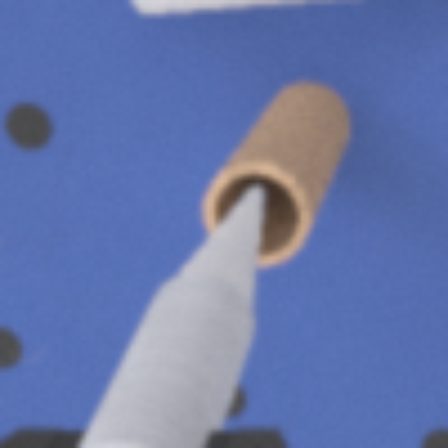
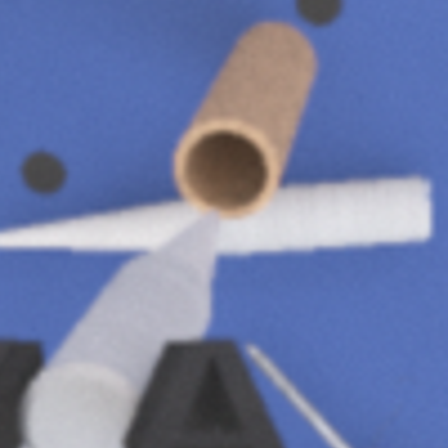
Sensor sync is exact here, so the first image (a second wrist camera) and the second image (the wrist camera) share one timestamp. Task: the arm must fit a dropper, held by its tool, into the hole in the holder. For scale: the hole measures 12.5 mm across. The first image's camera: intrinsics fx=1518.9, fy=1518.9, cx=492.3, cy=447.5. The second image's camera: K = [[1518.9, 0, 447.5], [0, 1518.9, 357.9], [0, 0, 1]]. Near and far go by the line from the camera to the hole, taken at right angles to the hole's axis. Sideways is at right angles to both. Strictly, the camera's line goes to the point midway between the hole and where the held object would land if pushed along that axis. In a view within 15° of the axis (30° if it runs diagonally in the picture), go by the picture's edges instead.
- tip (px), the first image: [256, 194]
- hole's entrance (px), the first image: [256, 215]
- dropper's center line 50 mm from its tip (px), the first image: [192, 344]
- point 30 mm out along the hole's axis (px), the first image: [223, 274]
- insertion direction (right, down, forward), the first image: [0.00, -0.39, 0.92]
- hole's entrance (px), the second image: [226, 170]
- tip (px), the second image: [213, 218]
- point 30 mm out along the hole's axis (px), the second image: [195, 239]
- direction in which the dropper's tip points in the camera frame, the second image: [-0.01, -0.32, 0.95]
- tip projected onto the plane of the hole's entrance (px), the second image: [219, 202]
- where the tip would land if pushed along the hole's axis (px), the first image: [263, 182]

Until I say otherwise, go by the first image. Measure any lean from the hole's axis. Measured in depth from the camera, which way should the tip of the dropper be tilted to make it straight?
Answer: Away from the camera

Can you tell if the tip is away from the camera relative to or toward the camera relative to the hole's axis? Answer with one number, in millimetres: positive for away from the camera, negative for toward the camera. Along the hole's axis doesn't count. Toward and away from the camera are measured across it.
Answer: -4.8

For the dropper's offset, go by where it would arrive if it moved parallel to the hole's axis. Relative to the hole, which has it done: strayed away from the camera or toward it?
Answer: toward

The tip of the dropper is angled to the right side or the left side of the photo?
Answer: It is angled to the left side.

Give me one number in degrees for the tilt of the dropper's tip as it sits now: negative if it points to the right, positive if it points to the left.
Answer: +3°
